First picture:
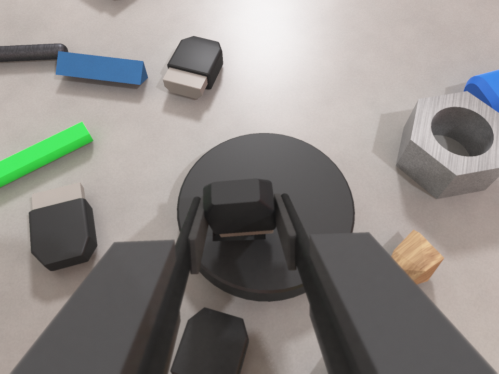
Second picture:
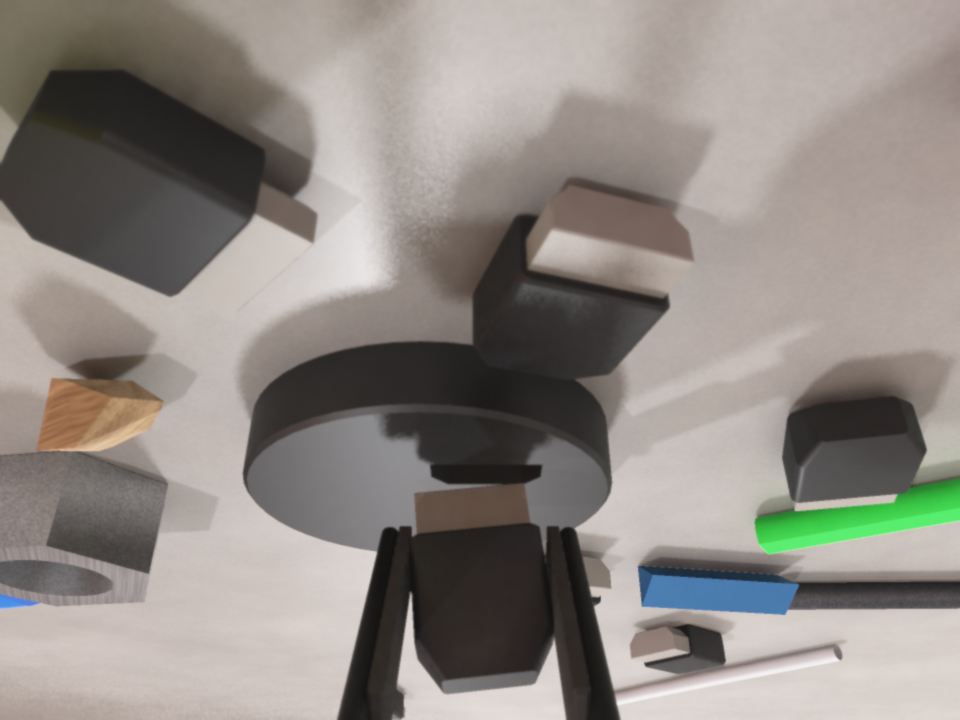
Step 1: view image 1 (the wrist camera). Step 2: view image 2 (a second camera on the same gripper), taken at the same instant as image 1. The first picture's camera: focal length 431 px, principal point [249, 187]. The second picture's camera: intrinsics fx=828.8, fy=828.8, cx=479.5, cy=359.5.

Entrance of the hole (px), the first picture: [238, 229]
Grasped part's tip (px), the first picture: [246, 224]
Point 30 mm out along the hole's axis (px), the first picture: [236, 192]
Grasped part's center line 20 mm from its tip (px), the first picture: [240, 205]
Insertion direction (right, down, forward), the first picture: [0.00, 0.48, 0.88]
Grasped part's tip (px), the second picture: [469, 498]
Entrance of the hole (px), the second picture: [486, 474]
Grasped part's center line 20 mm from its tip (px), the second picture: [481, 607]
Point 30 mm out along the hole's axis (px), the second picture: [486, 646]
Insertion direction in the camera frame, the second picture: [0.00, -0.85, 0.53]
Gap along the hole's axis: 4.6 mm
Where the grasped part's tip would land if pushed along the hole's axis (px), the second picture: [469, 474]
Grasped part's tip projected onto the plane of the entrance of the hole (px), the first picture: [246, 229]
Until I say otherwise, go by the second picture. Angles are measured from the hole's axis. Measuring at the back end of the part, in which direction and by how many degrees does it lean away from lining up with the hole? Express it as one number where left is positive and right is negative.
-6°
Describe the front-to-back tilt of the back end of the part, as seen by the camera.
Leaning toward the camera
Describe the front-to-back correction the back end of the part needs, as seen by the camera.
Leaning away from the camera
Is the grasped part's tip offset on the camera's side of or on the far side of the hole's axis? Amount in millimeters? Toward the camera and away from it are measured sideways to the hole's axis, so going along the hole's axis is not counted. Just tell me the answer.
0.3 mm to the camera's side
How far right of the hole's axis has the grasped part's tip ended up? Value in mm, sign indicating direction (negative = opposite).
-2.9
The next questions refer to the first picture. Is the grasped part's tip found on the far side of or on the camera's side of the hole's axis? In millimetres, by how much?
0.3 mm to the camera's side
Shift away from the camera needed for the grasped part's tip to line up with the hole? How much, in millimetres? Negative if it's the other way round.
0.3
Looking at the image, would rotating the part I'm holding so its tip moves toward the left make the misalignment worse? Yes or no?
No
